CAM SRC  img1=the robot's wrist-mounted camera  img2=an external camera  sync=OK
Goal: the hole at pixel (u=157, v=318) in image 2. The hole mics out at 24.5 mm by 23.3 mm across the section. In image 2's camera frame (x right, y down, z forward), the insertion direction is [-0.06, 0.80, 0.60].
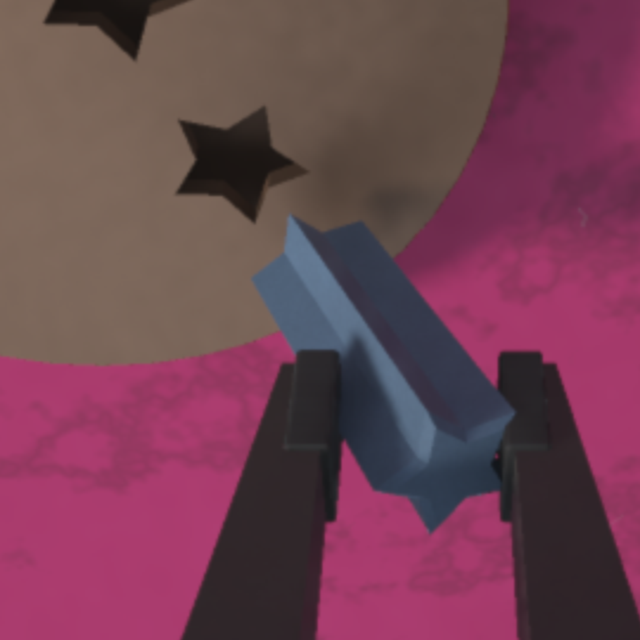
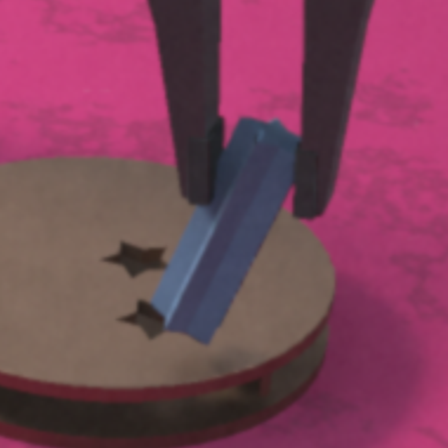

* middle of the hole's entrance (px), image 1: (237, 164)
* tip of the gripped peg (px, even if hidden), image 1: (312, 261)
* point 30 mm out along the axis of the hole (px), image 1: (227, 264)
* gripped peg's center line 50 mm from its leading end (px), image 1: (417, 416)
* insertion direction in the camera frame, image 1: [-0.09, -0.63, 0.77]
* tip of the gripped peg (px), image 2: (183, 324)
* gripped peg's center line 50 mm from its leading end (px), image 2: (257, 177)
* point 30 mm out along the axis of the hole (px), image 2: (163, 229)
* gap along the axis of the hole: 9.2 mm
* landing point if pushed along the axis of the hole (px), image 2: (181, 351)
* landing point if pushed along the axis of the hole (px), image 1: (312, 232)
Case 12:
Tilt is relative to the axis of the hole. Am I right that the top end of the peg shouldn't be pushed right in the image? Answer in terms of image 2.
Yes
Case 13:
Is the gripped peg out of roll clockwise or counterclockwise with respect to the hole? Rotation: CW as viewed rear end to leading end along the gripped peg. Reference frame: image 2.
clockwise
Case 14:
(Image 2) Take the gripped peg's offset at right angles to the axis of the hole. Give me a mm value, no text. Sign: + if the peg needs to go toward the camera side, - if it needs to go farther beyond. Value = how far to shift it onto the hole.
-17.5
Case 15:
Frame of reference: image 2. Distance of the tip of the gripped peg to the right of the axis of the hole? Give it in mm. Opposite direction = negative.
8.0
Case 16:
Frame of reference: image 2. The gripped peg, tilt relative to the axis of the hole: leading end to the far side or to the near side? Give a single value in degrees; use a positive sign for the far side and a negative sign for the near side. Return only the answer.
-1
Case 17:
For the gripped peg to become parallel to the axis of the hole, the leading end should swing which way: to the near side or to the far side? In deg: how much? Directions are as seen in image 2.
far side, 1°
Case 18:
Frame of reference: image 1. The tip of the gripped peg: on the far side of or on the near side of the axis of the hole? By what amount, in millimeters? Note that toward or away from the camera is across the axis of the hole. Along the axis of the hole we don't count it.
far side, 13.3 mm
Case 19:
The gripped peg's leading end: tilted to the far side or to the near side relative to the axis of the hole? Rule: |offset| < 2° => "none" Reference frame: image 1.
far side
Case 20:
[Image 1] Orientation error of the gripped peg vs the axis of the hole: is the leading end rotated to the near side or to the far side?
far side
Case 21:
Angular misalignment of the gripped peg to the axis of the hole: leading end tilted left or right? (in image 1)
left
